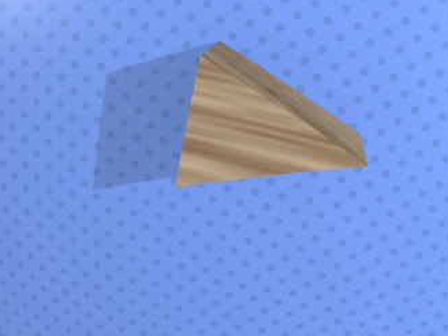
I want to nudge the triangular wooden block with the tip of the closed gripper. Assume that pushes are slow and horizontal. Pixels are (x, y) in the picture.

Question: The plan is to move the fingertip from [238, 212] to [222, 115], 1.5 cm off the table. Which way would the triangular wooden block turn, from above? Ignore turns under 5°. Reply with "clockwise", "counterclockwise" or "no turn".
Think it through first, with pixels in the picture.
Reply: In the picture, it goes mostly up.
The center of mass is at [253, 121]. Projected to the push's height, it's at [255, 117].
The push's line passes left of the center of mass.
Pushing up, left of the center of mass, turns it clockwise.
Answer: clockwise
